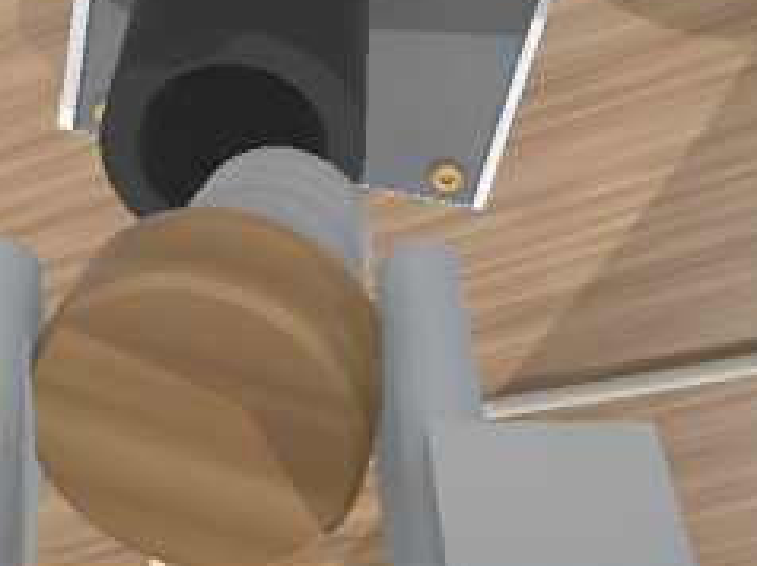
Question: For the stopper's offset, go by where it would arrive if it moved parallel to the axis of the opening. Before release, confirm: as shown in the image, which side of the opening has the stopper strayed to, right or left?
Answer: Right

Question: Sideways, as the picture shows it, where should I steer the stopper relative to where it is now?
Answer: Further left

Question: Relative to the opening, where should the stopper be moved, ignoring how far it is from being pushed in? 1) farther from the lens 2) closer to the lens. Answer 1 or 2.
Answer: 1

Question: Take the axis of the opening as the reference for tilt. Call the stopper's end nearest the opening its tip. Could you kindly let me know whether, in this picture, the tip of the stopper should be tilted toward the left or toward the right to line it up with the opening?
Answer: The tip should be tilted toward the left.

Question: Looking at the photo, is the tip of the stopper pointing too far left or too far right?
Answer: It's pointing too far right.

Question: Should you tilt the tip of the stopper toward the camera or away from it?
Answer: toward
